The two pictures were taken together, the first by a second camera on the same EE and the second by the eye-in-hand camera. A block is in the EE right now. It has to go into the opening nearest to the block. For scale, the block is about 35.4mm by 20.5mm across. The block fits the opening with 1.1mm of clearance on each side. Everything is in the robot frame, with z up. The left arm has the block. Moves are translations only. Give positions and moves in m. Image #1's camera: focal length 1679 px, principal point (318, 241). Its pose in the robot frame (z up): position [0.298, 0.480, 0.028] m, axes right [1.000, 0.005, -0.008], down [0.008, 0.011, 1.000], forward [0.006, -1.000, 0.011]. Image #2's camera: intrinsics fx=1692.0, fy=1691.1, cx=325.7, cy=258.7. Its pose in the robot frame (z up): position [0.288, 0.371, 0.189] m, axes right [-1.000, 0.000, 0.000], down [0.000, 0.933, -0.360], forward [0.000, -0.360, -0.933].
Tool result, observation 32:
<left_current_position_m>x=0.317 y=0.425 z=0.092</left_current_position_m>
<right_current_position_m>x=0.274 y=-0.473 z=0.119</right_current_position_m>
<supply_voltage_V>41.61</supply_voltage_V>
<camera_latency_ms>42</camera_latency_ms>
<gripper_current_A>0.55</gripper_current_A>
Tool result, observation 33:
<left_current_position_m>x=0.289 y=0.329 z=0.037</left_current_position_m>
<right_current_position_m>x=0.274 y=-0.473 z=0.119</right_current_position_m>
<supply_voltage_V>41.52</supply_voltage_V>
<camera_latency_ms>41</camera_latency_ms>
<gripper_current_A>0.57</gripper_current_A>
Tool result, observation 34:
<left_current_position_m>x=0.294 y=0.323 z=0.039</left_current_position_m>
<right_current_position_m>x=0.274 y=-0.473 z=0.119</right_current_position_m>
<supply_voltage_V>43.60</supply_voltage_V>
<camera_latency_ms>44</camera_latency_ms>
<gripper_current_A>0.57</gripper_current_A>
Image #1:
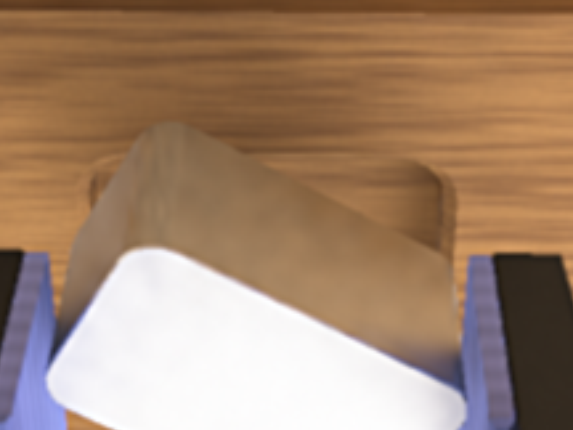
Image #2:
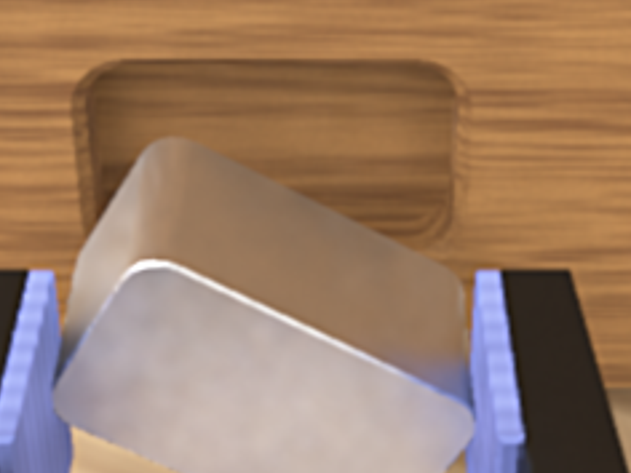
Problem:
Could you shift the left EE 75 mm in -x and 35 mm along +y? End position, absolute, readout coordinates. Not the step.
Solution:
x=0.219 y=0.358 z=0.039

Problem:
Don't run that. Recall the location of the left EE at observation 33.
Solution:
x=0.289 y=0.329 z=0.037
